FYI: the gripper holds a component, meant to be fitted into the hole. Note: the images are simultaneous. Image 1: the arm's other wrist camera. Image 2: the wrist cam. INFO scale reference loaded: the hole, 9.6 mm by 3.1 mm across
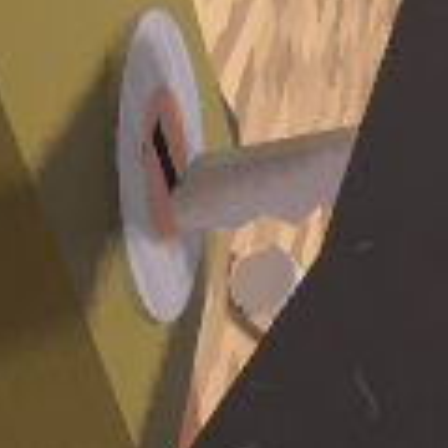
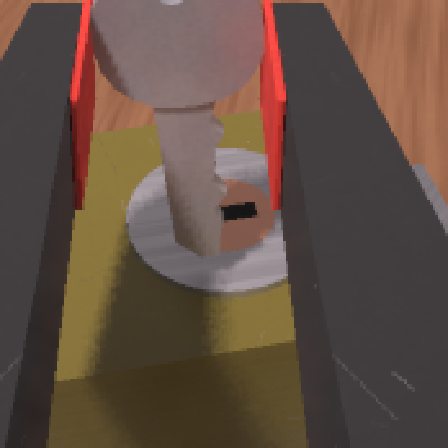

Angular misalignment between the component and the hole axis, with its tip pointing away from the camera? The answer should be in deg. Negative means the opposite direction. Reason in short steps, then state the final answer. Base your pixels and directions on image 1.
If it were straight, the component would be seen about 75° from end-on
It's seen about 73° from end-on
Its back end leans 75 - 73 = 2° toward the camera, so its tip points away from the camera
Answer: +2
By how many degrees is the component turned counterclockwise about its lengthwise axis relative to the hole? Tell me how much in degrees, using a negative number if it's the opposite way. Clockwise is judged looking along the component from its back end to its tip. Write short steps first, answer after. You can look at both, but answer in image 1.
Across its tip, its midline runs from [172, 197] to [180, 221]
Matched to the hole, that would run from [171, 199] to [180, 219]
So it's rolled about 10° clockwise
Answer: -10
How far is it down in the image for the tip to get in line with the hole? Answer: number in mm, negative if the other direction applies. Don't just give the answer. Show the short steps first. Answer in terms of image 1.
Tip at [176, 209], hole at [165, 162]
Gap along the axis ≈ 3.7 mm
Pushed straight in, it lands at [134, 212]
Its miss has a component of 48.0 px down in the image
Scale that way ≈ 11.16 px/mm
Offset = 48.0 / 11.16 = 4.3 mm
Answer: -4.3
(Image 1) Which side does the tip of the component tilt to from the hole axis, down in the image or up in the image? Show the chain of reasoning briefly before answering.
Tip at [176, 209]
10 mm back along its center line: [286, 188]
If it were straight, that would be at [288, 199]
The difference has a component of 10.9 px up in the image
At about 11.67 px/mm, that's 10.9 / 11.67 = 0.9 mm
Its back end leans asin(0.9 / 10) = 5° that way, so its tip points down in the image
Answer: down
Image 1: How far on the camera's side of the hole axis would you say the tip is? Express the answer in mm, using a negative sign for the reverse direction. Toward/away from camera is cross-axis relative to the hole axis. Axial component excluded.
+10.2
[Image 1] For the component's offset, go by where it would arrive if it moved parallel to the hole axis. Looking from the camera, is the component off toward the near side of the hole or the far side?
Near side
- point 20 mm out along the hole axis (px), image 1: [373, 143]
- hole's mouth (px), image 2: [224, 213]
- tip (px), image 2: [210, 249]
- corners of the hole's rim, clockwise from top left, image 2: [191, 211], [253, 201], [259, 216], [195, 226]
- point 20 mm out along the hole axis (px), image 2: [223, 103]
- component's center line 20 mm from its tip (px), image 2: [192, 130]
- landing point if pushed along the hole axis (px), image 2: [210, 270]
